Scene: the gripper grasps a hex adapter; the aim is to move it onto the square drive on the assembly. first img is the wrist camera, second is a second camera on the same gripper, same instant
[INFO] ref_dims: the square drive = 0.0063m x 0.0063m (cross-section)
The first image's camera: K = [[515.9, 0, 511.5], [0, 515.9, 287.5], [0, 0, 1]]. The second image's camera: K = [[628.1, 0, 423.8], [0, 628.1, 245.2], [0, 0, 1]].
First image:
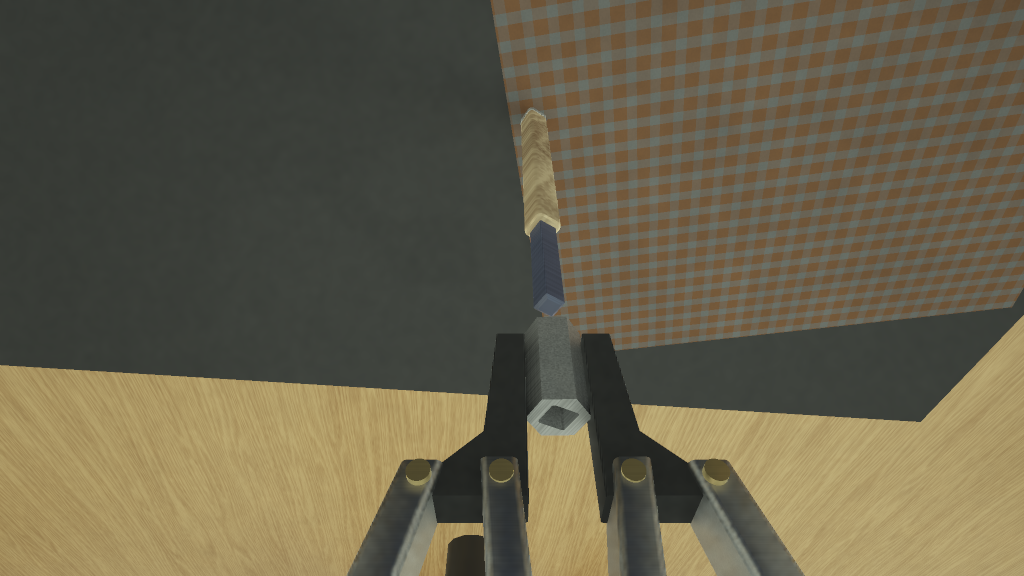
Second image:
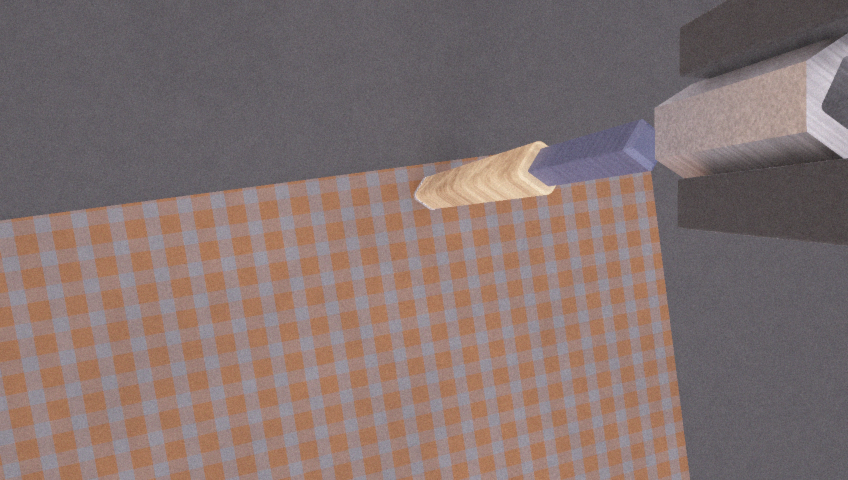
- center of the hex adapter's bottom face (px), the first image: (551, 334)
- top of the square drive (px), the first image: (549, 307)
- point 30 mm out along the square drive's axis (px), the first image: (556, 395)
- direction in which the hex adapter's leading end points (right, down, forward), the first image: [0.00, -0.63, 0.78]
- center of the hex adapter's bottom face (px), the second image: (691, 134)
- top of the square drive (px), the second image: (649, 144)
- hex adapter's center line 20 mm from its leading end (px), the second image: (806, 108)
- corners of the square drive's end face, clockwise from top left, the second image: (645, 121), (669, 140), (653, 166), (629, 148)
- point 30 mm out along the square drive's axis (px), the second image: (806, 109)
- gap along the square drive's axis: 10.2 mm
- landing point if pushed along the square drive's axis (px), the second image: (649, 143)
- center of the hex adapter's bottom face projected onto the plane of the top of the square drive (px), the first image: (549, 307)

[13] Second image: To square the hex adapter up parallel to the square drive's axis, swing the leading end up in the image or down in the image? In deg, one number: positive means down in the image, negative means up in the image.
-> 0

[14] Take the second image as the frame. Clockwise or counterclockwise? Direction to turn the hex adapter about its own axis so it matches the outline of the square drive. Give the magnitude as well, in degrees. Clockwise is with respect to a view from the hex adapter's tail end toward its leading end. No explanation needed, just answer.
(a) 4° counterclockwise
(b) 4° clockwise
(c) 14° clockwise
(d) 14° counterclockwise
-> b

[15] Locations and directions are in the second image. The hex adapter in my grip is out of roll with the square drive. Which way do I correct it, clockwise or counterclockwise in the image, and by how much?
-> Clockwise, by 4°.

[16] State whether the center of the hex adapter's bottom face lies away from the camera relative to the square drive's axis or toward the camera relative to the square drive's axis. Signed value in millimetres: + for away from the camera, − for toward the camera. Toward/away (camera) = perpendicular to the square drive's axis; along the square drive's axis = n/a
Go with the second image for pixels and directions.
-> -0.1

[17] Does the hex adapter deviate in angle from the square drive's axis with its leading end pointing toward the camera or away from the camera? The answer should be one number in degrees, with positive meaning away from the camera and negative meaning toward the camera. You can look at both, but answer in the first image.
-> 0
